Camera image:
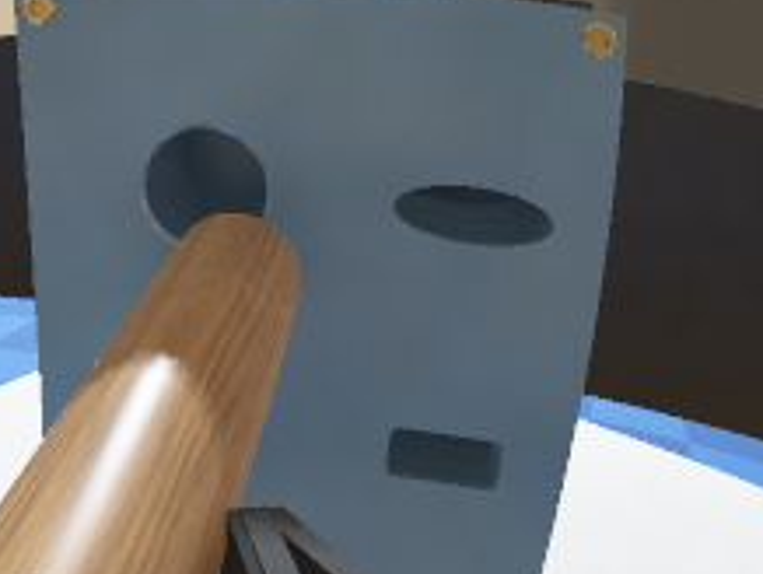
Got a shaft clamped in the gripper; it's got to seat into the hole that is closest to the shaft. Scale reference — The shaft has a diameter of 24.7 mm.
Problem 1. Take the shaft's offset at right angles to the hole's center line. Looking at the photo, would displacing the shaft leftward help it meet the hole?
Yes
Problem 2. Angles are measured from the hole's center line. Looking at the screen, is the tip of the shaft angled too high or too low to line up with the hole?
Too high
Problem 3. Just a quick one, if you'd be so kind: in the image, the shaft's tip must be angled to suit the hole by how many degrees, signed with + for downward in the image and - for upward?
+2°
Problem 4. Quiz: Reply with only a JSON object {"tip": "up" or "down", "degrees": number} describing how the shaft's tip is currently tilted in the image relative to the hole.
{"tip": "up", "degrees": 2}
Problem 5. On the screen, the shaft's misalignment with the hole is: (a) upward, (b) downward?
(b) downward
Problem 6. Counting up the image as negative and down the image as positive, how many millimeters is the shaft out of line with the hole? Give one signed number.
+12.3 mm
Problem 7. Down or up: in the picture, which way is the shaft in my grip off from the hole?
down
